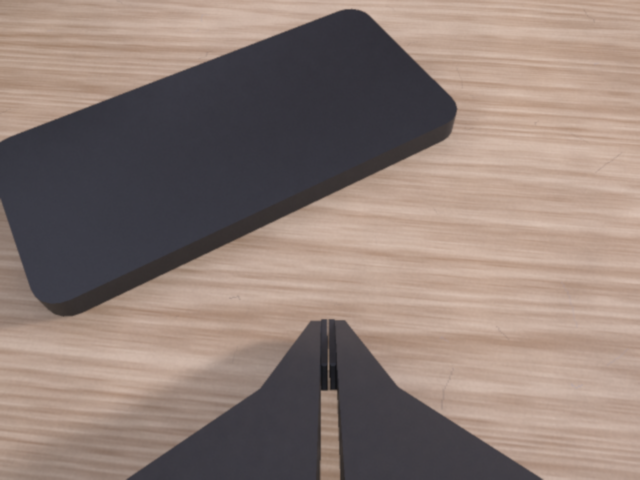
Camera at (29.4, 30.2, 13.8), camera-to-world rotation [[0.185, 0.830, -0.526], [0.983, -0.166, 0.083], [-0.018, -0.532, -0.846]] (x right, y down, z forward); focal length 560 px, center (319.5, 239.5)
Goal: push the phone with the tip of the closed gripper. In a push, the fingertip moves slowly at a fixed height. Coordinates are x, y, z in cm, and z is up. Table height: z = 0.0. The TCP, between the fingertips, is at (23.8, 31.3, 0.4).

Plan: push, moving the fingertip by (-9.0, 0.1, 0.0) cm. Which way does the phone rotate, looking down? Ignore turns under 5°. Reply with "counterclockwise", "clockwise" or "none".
counterclockwise

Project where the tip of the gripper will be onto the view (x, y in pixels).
(281, 87)

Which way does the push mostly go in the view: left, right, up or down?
up

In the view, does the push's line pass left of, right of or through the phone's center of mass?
Right of it
